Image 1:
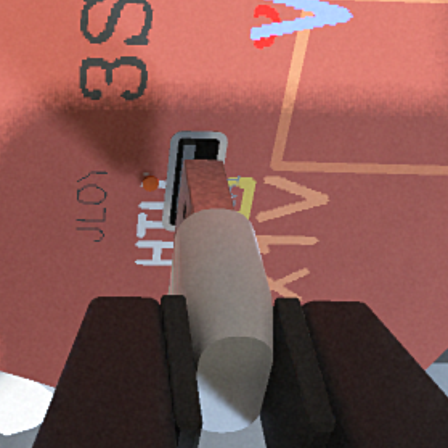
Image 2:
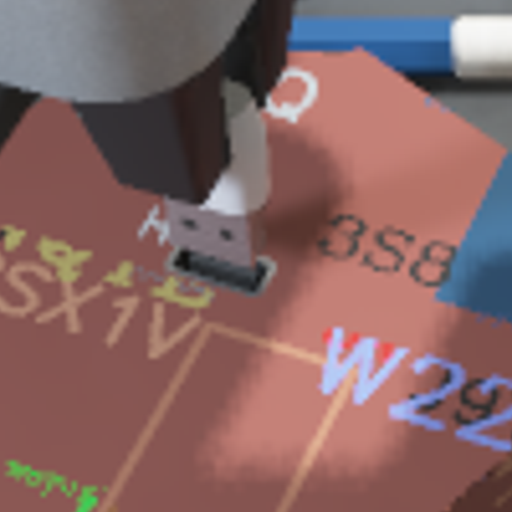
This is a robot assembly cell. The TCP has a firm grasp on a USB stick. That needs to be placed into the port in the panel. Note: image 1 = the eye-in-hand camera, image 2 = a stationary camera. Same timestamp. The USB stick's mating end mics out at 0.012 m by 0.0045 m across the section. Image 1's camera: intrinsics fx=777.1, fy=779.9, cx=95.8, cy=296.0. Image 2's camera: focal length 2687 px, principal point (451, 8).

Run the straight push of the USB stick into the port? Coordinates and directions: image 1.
Yes. It's lined up and straight, so guide it straight in.
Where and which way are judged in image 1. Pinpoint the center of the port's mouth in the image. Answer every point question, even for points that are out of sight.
(193, 183)
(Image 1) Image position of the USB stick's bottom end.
(197, 203)
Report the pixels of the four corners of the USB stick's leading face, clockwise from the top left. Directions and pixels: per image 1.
(183, 158), (223, 159), (209, 245), (172, 244)
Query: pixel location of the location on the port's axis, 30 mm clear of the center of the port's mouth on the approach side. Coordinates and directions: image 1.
(226, 359)
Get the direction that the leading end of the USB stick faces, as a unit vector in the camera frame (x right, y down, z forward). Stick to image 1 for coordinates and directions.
[0.00, -0.65, 0.76]
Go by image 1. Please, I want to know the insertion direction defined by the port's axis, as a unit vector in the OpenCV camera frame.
[-0.01, -0.65, 0.76]
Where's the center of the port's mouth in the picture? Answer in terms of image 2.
(220, 266)
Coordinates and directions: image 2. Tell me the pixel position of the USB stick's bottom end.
(218, 245)
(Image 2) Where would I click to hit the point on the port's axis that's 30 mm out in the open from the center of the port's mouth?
(203, 112)
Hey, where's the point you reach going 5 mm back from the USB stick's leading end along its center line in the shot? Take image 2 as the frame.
(215, 220)
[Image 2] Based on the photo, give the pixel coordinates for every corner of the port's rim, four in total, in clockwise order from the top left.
(186, 240), (270, 265), (255, 292), (170, 266)
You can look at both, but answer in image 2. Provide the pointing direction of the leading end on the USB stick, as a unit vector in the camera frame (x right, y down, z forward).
[0.01, 0.71, 0.71]
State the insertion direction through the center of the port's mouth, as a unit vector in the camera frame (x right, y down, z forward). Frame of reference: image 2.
[0.01, 0.70, 0.71]
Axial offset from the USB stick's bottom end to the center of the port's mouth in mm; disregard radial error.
4.3 mm
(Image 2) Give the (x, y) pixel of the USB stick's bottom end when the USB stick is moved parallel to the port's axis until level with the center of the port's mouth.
(220, 266)
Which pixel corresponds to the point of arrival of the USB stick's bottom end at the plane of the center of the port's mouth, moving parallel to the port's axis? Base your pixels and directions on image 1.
(193, 183)
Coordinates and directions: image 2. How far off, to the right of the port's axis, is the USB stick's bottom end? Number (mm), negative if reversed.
0.0
